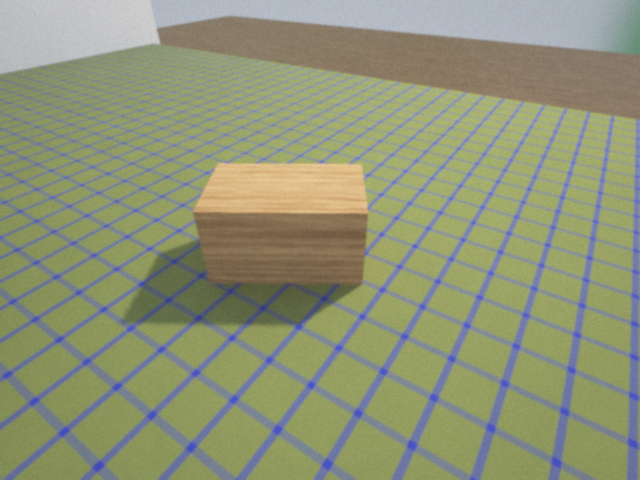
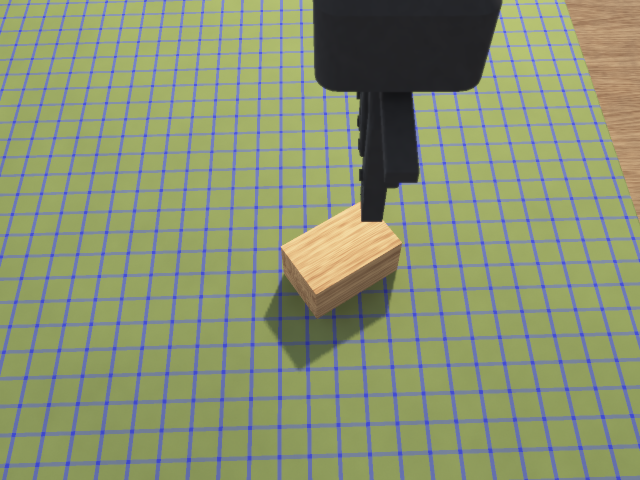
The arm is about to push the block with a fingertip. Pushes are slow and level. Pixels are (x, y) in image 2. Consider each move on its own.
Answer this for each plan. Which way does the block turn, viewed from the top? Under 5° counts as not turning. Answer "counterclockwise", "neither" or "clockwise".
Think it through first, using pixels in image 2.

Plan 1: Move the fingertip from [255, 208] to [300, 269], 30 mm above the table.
Center of mass: [340, 258]
Looking along the push, its line passes 31 mm right of the center of mass.
Pushing on the right turns it counterclockwise.
Answer: counterclockwise

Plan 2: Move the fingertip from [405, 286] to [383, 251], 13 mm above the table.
Center of mass: [340, 258]
Looking along the push, its line passes 32 mm right of the center of mass.
Pushing on the right turns it counterclockwise.
Answer: counterclockwise

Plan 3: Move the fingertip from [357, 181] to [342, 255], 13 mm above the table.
Center of mass: [340, 258]
The line of the push goes through the center of mass.
The fingertip meets that side 45° from head-on, so it slides along it, and the force ends up left of the center of mass.
That turns it clockwise.
Answer: clockwise

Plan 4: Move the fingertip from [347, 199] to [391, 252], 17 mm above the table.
Center of mass: [340, 258]
Looking along the push, its line passes 34 mm left of the center of mass.
Pushing on the left turns it clockwise.
Answer: clockwise

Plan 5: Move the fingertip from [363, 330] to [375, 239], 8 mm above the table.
Center of mass: [340, 258]
Looking along the push, its line passes 22 mm right of the center of mass.
Pushing on the right turns it counterclockwise.
Answer: counterclockwise

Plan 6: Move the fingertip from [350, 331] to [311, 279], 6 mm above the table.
Center of mass: [340, 258]
Looking along the push, its line passes 23 mm left of the center of mass.
Pushing on the left turns it clockwise.
Answer: clockwise

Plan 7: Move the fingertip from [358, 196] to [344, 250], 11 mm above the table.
Center of mass: [340, 258]
The line of the push goes through the center of mass.
The fingertip meets that side 48° from head-on, so it slides along it, and the force ends up left of the center of mass.
That turns it clockwise.
Answer: clockwise

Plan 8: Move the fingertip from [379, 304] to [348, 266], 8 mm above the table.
Center of mass: [340, 258]
Looking along the push, its line passes 5 mm right of the center of mass.
Pushing on the right turns it counterclockwise.
Answer: counterclockwise
